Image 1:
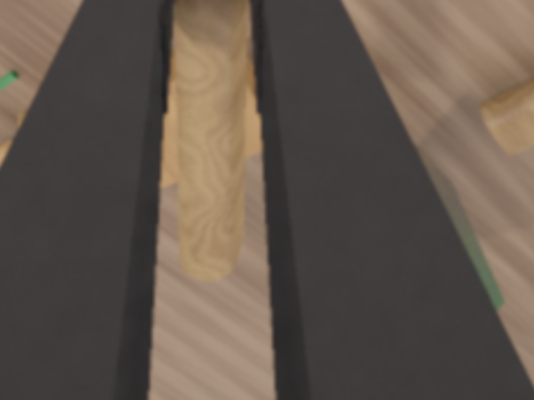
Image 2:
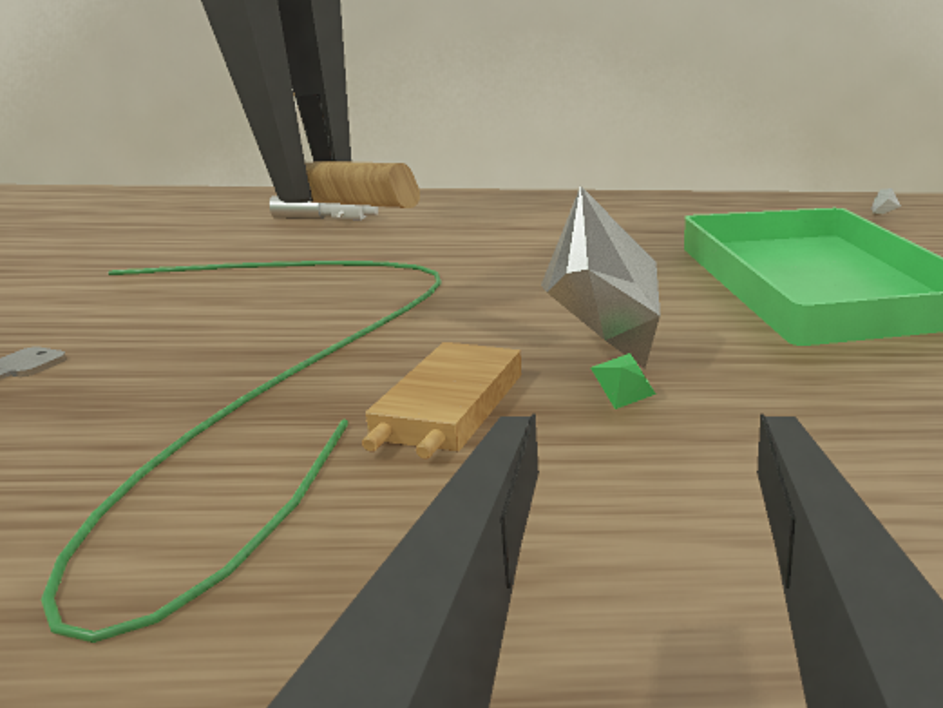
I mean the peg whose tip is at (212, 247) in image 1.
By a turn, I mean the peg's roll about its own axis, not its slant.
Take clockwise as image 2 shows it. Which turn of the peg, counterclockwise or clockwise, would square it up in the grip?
Clockwise
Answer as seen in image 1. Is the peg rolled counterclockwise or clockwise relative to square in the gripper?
Clockwise
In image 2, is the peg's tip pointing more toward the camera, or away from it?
Toward
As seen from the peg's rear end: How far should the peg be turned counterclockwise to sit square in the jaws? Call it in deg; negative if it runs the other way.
15
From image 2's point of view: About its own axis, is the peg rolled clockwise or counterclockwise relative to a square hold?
Counterclockwise
